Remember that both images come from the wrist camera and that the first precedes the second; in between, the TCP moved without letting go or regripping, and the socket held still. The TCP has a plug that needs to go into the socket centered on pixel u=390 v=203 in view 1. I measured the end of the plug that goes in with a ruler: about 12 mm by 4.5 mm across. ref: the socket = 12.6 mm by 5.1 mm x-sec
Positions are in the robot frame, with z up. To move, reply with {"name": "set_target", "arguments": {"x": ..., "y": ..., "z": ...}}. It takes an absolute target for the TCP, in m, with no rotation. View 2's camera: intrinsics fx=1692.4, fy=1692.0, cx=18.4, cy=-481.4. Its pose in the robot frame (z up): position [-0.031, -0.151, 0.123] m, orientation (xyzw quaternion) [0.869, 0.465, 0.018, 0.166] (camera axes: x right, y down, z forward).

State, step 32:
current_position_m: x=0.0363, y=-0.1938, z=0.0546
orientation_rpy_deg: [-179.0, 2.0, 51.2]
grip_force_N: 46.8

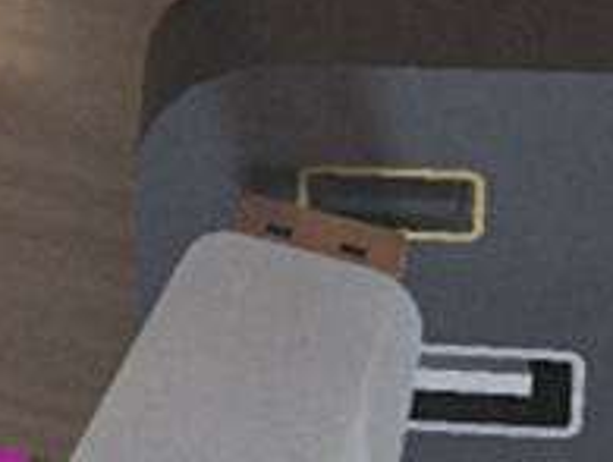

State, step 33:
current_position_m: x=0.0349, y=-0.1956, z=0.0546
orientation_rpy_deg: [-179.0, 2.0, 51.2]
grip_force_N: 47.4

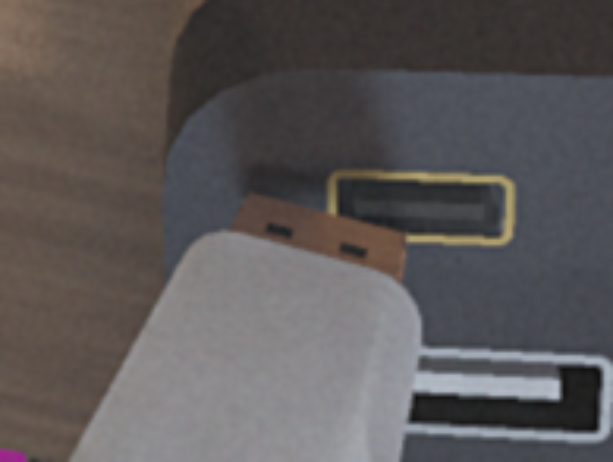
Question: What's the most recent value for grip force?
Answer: 47.4 N
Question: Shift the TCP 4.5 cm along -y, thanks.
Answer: {"name": "set_target", "arguments": {"x": 0.0349, "y": -0.2406, "z": 0.0546}}
